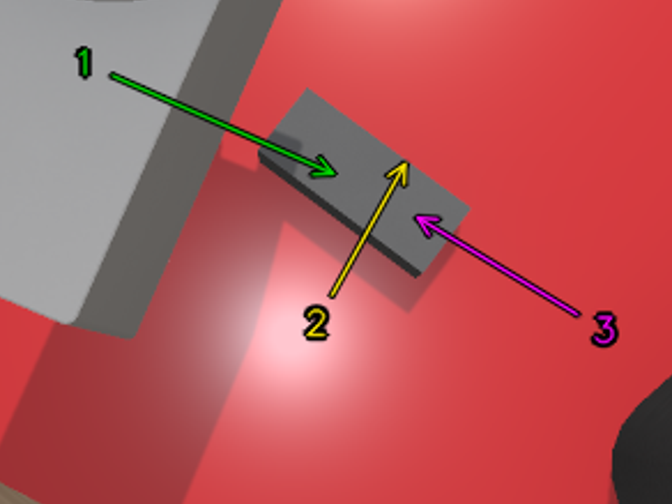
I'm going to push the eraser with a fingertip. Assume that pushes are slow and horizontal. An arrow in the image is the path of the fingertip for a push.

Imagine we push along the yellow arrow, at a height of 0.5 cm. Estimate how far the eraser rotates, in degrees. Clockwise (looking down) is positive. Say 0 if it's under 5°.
-42
